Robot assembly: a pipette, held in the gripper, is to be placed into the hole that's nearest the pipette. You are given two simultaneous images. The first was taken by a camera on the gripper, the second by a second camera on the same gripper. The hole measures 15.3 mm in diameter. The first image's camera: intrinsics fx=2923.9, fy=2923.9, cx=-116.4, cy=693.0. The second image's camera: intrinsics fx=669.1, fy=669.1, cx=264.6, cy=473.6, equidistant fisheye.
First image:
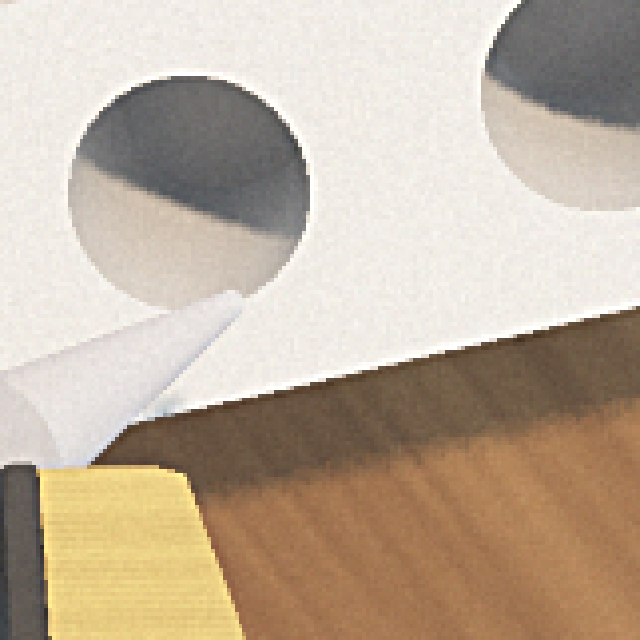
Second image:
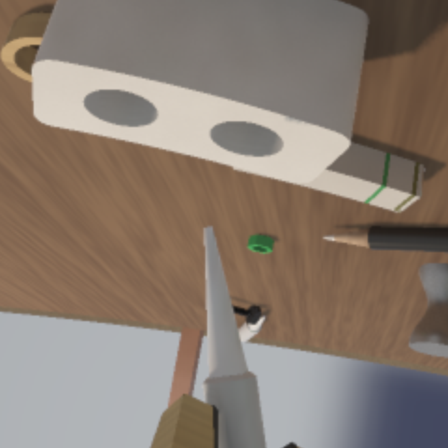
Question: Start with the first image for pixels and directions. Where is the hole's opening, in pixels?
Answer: (188, 195)
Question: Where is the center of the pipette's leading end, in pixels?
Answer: (232, 303)
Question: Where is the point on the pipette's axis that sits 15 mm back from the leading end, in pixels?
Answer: (109, 381)
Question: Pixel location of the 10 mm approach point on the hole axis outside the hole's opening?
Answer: (173, 241)
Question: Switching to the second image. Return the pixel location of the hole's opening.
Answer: (246, 139)
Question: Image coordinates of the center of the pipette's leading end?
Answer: (208, 227)
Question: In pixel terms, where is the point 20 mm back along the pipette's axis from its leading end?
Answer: (222, 329)
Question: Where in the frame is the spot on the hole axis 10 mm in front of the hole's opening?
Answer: (237, 182)
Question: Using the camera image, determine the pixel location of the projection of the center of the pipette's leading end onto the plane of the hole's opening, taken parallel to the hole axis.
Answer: (228, 131)
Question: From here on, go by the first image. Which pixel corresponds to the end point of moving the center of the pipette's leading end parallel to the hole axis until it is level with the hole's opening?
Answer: (256, 197)
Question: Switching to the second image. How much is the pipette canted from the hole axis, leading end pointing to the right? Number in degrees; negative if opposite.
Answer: -19
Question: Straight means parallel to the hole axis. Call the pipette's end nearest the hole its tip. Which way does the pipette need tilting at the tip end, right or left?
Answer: Right
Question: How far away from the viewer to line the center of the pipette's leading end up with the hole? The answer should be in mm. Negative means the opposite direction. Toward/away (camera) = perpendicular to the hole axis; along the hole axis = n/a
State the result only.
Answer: 1.9
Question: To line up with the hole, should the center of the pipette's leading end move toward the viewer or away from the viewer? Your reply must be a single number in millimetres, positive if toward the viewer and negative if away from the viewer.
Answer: -1.9
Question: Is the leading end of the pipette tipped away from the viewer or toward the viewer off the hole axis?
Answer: toward
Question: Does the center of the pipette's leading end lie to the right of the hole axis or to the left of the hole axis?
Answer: left
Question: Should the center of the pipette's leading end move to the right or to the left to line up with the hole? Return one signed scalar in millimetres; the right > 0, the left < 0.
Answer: 3.8
